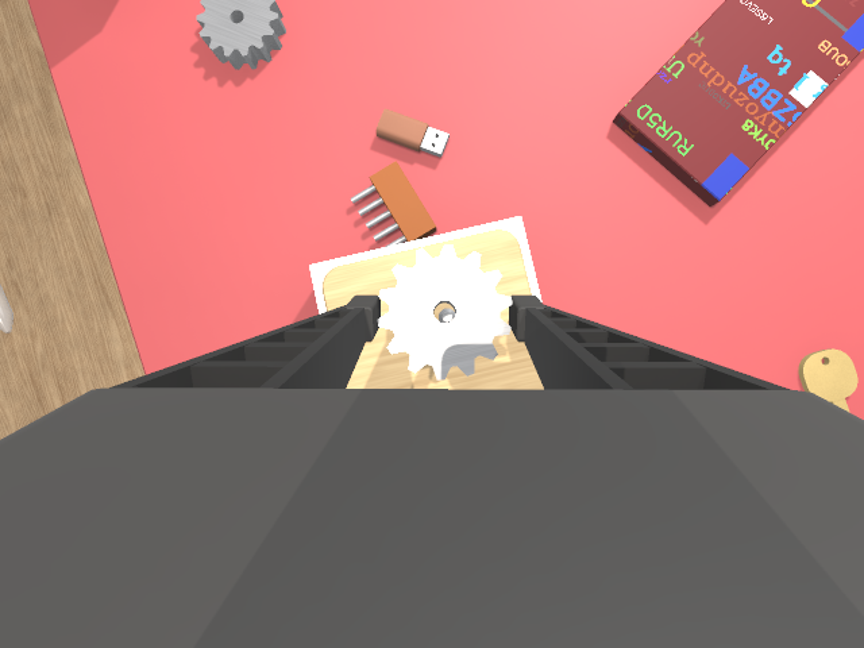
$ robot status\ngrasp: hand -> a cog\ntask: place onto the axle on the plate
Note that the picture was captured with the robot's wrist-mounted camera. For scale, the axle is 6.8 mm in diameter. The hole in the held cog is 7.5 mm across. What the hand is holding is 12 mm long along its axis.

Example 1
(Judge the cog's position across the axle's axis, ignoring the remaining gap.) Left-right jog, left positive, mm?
-1 mm
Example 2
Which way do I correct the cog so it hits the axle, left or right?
right
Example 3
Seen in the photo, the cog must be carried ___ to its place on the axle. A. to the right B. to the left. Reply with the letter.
A
